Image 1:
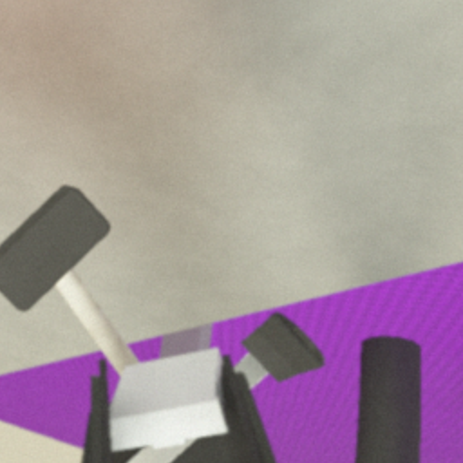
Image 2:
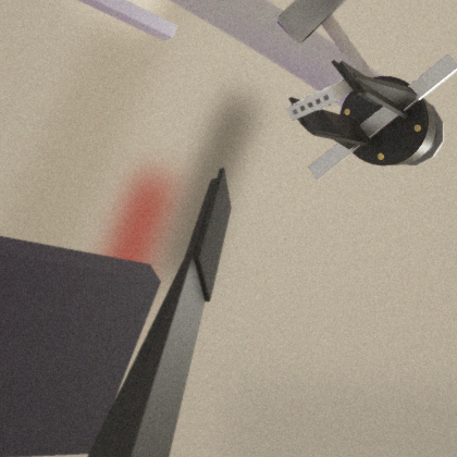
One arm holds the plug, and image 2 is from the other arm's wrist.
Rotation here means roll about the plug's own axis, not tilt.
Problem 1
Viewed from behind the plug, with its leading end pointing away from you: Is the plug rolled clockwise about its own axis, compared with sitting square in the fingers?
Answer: no
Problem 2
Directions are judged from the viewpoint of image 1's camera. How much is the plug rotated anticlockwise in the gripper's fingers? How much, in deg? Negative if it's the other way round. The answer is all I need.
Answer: 15
